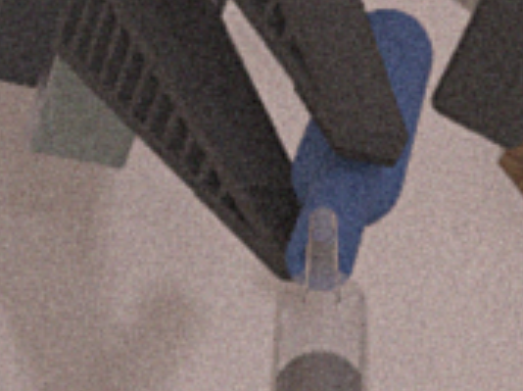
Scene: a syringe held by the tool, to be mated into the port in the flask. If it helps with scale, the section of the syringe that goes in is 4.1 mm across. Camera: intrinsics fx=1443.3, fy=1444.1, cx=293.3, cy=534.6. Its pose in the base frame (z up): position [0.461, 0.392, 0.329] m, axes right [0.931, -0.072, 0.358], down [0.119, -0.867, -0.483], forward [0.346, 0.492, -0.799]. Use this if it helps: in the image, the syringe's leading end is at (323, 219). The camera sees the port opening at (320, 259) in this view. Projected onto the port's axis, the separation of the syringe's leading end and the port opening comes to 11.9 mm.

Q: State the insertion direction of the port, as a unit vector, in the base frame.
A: [0.35, 0.88, -0.31]

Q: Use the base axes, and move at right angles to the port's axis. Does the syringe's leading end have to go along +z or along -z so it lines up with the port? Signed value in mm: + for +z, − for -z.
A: -10

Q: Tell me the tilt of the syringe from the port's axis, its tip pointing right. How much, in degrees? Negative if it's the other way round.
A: -7.1

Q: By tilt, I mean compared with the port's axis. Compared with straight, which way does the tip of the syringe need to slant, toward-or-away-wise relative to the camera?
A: Toward the camera

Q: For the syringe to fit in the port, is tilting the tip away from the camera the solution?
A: No

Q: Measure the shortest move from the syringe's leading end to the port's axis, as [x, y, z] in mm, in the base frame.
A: [1.6, -4.2, -10.2]

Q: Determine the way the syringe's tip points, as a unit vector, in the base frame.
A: [0.23, 0.90, -0.36]

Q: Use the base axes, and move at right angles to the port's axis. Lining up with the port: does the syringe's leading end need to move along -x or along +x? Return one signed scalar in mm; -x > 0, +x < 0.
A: -2

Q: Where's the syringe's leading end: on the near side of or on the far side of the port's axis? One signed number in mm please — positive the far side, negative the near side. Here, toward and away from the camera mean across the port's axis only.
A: -11

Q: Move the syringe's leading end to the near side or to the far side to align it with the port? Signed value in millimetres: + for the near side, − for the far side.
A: -11
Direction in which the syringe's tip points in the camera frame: [0.02, -0.58, 0.81]
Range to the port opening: 20.0 cm
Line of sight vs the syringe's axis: 23.3 degrees
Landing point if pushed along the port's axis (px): (335, 183)
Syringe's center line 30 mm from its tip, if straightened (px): (285, 331)
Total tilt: 7.4 degrees
